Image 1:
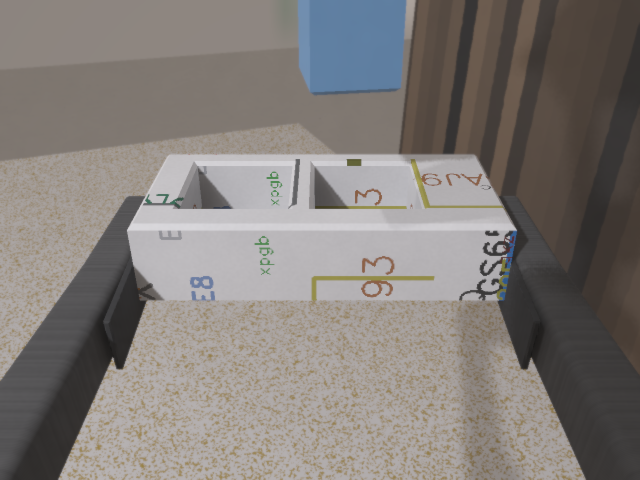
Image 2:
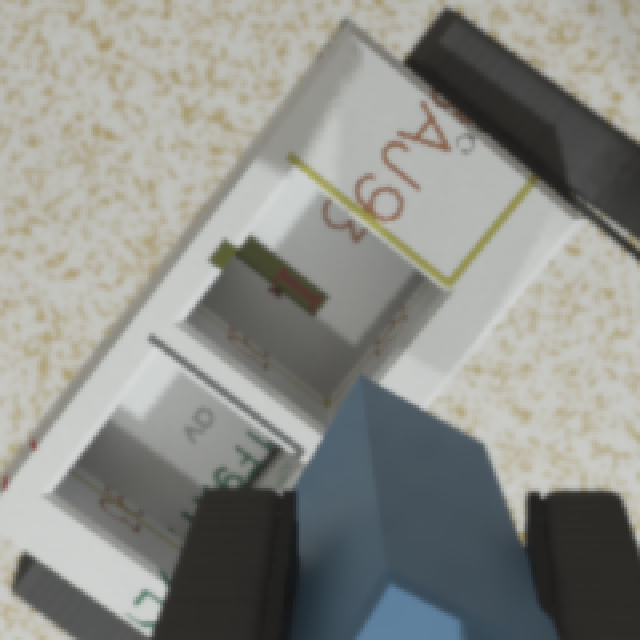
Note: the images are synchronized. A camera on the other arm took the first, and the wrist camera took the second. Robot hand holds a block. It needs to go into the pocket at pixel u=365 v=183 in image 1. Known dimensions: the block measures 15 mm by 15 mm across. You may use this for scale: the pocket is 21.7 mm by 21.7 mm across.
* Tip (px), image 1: (347, 81)
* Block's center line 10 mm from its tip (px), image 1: (348, 21)
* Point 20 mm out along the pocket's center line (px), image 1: (368, 91)
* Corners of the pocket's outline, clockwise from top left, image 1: (314, 162), (409, 162), (423, 207), (313, 207)
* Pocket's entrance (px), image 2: (313, 306)
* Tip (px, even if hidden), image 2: (385, 467)
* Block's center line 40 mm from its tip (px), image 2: (408, 608)
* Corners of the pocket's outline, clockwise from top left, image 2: (297, 172), (444, 291), (329, 432), (182, 321)
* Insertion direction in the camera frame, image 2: [-0.04, -0.34, 0.94]
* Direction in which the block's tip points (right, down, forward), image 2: [-0.04, -0.34, 0.94]
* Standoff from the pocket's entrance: 0.0258 m
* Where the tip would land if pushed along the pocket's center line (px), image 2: (375, 405)
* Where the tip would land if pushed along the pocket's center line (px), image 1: (344, 212)

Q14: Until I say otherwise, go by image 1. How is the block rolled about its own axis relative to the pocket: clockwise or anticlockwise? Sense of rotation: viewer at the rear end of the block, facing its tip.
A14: Anticlockwise

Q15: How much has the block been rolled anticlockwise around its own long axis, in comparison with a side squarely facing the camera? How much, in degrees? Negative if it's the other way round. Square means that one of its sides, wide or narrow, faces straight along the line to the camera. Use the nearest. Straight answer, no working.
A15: 11

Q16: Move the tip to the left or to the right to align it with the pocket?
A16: Right

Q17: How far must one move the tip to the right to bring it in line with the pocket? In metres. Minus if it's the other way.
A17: 0.0040

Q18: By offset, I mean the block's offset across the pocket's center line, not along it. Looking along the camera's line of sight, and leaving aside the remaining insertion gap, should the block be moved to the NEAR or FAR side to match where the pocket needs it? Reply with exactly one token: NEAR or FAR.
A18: FAR

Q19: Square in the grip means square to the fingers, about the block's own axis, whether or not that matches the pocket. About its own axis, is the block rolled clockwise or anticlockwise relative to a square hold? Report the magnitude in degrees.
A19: Clockwise, 30 degrees

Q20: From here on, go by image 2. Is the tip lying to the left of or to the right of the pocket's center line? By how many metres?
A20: Right, 0.0072 m

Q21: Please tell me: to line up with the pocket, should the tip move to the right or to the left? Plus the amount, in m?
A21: Left, 0.0072 m
